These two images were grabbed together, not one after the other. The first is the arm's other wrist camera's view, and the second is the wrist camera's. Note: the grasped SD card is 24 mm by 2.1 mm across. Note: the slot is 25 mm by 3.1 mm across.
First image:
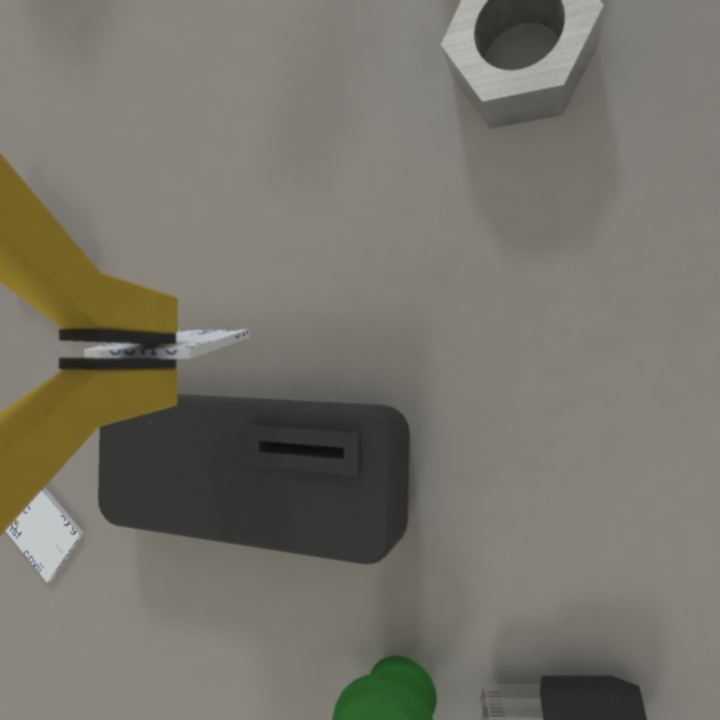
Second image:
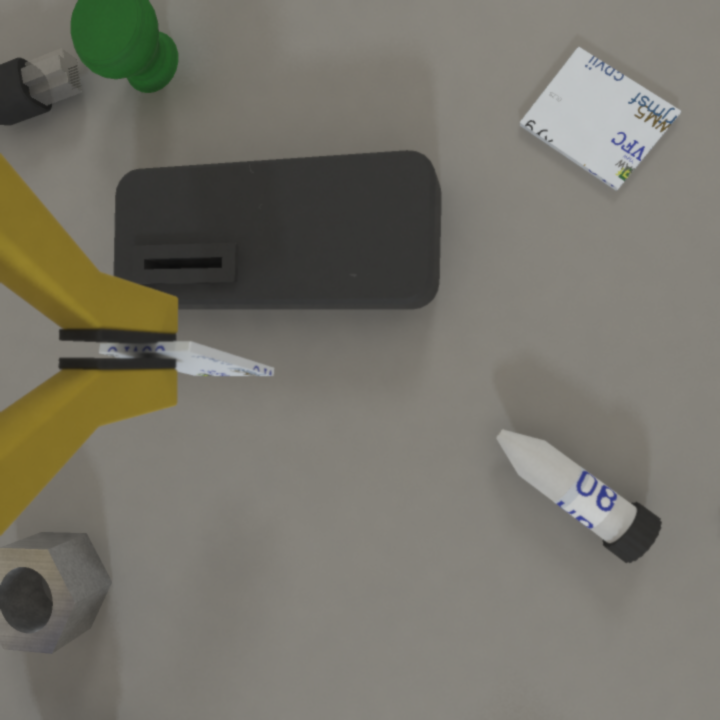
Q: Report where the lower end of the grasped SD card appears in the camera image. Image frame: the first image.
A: [206, 333]
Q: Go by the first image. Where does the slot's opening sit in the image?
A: [300, 449]
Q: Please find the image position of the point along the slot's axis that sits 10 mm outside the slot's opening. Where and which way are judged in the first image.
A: [282, 455]
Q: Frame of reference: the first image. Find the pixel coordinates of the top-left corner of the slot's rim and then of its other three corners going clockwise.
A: [259, 440], [344, 447], [343, 459], [258, 451]
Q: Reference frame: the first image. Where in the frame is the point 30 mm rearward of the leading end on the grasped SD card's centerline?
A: [141, 352]
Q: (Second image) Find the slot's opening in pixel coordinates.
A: [182, 263]
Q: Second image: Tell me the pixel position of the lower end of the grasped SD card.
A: [233, 372]
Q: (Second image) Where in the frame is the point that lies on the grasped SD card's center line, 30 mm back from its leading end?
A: [149, 349]
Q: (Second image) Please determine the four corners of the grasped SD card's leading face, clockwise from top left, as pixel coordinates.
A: [196, 368], [274, 368], [273, 376], [195, 375]
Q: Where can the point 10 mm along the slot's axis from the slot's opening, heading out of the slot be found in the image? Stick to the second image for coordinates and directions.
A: [161, 256]
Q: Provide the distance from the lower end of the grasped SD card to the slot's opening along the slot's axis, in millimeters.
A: 11.0 mm
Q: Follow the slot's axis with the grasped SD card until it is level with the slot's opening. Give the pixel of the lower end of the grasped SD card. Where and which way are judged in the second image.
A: [252, 371]
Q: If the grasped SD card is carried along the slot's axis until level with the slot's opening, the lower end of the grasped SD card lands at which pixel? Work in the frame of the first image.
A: [230, 335]
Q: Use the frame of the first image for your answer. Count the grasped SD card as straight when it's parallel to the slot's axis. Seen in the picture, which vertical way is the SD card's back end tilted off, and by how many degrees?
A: Down, 11°
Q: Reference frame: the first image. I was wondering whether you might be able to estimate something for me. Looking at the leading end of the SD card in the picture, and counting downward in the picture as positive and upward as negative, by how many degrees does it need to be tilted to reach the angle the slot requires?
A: +11°
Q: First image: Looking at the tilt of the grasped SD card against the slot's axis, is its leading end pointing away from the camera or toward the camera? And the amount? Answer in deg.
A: Away, 7 deg
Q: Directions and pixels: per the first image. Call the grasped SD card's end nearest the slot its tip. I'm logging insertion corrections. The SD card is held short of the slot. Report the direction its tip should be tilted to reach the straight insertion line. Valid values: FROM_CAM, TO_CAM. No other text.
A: TO_CAM
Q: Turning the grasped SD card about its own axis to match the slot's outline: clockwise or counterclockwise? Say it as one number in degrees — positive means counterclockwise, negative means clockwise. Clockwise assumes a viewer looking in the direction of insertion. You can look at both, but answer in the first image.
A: -1
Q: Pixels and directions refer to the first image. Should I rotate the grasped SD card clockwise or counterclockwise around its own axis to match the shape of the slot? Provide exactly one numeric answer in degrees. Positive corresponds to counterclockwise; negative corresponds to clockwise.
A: -1
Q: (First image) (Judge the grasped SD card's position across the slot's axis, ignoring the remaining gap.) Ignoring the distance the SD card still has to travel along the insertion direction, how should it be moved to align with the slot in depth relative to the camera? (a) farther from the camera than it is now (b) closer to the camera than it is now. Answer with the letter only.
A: b
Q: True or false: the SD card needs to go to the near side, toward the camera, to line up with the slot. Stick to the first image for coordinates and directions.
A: True
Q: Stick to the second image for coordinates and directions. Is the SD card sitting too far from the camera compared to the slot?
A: No
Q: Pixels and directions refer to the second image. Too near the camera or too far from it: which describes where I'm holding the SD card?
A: Too near the camera.
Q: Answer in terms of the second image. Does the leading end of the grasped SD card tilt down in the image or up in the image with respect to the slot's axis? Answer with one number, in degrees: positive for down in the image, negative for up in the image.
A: 9
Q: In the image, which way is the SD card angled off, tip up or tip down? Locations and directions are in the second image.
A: Tip down
